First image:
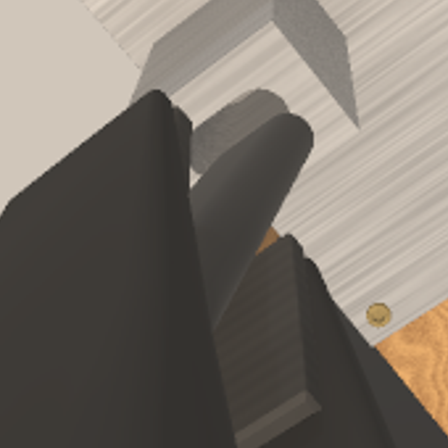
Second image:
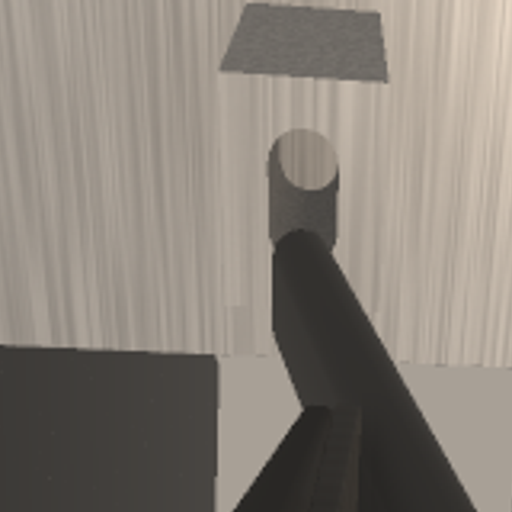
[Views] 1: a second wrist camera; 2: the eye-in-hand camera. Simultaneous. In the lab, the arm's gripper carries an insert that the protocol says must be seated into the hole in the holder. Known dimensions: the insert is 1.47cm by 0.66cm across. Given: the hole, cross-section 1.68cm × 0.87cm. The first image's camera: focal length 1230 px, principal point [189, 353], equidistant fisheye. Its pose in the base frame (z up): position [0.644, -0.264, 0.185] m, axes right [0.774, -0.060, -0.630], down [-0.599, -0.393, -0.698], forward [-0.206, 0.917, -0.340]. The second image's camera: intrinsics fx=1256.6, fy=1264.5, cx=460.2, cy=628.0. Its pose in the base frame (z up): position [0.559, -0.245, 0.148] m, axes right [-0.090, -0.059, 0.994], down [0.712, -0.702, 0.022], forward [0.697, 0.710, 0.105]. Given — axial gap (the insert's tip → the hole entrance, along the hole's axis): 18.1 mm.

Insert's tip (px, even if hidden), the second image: [300, 291]
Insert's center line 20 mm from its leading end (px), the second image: [332, 359]
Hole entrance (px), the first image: [236, 134]
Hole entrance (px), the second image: [303, 199]
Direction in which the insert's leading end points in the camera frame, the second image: [-0.26, -0.56, 0.79]
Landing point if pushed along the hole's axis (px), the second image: [304, 242]
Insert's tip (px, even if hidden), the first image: [262, 156]
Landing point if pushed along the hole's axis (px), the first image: [266, 111]
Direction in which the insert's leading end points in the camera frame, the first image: [0.20, -0.35, 0.92]
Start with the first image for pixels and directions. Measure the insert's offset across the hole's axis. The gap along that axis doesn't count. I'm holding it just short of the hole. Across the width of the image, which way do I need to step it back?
To the left.
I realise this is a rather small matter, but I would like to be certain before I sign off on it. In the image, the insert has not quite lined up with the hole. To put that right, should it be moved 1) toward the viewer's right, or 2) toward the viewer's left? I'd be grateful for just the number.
2
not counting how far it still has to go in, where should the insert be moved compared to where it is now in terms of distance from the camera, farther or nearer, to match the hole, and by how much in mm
farther, 3.9 mm
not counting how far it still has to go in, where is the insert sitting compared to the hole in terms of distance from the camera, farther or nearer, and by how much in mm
nearer, 3.9 mm
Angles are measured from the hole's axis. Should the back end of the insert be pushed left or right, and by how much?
Right, 8°
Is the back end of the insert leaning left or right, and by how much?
Left, 8°
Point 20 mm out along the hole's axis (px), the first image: [229, 187]
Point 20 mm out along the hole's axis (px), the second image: [298, 250]
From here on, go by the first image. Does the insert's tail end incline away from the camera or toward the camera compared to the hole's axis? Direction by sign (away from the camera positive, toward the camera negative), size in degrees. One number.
-8
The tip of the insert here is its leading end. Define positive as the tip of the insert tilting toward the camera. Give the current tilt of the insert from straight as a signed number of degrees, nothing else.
-8
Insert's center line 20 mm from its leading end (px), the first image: [237, 192]
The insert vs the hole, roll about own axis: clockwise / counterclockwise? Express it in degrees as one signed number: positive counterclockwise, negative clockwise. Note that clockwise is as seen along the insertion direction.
0
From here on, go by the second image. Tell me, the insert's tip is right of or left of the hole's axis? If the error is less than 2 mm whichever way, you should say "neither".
neither
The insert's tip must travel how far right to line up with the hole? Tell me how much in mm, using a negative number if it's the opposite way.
-0.7
